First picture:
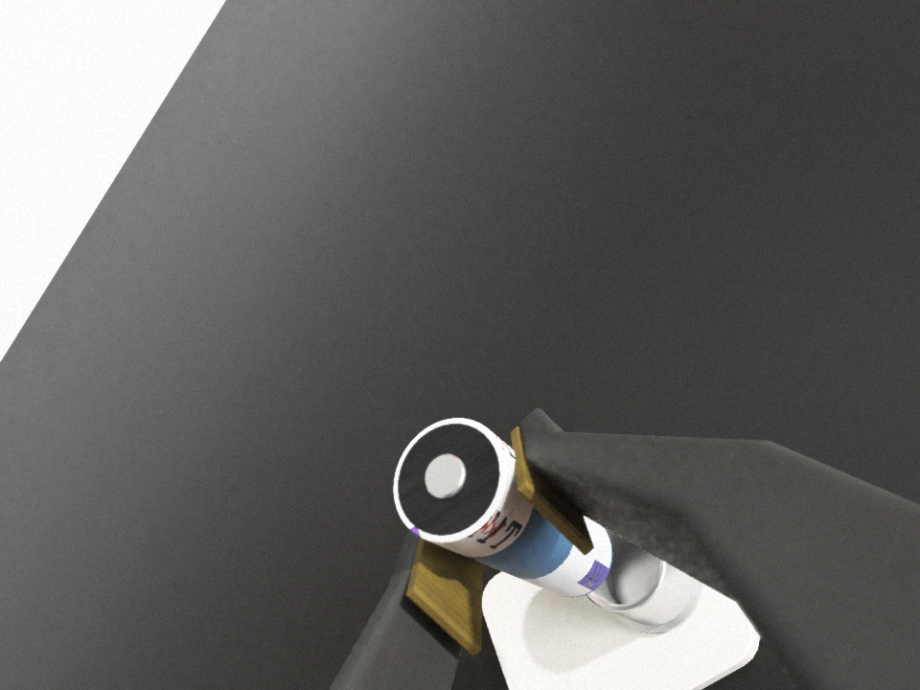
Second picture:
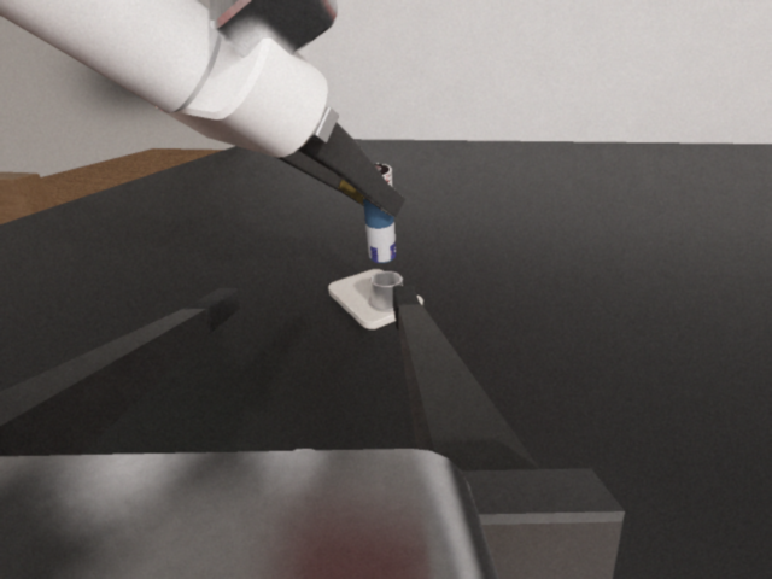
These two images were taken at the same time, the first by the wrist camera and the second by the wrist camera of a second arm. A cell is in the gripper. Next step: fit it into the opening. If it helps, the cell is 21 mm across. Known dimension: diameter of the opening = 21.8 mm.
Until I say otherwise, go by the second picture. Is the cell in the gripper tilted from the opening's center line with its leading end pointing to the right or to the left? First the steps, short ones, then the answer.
Leading end at (382, 255)
30 mm back along its center line: (379, 222)
If it were straight, that would be at (381, 218)
The difference has a component of 1.8 px to the left
At about 1.35 px/mm, that's 1.8 / 1.35 = 1.3 mm
Its back end leans asin(1.3 / 30) = 2° that way, so its leading end points to the right
Answer: Right
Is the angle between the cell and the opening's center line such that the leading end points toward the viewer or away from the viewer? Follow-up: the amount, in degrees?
11° away
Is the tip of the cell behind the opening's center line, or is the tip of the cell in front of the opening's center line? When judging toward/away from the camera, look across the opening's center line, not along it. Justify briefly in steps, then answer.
The second picture: leading end at (382, 255), opening at (386, 278)
The first picture: leading end at (571, 553), opening at (618, 561)
Let g be the gap along the axis, d the offset away from the second picture's camera, and s the offset to the right in the second picture
s ≈ -2.4 mm
In the second picture it looks 18.4 mm out along the axis: 0.87 g + 0.49 d = 18.4
In the first picture it looks 10.8 mm out along the axis: 0.45 g + 0.82 d + 0.36 s = 10.8
Solving: g = 19.0 mm, d = 3.8 mm
Answer: Behind
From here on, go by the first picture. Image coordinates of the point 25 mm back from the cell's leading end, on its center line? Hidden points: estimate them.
(538, 532)
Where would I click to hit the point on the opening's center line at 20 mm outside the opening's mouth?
(584, 542)
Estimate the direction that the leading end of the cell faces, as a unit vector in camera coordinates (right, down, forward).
[0.43, 0.44, 0.79]
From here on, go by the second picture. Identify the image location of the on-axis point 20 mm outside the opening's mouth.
(385, 256)
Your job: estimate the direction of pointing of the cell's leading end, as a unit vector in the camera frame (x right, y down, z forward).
[0.07, 0.74, 0.67]
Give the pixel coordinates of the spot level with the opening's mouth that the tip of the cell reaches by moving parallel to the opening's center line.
(382, 276)
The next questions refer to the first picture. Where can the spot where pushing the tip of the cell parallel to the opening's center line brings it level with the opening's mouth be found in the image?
(604, 569)
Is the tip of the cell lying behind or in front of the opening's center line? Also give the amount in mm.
2.7 mm behind
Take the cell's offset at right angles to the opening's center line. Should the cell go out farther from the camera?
No
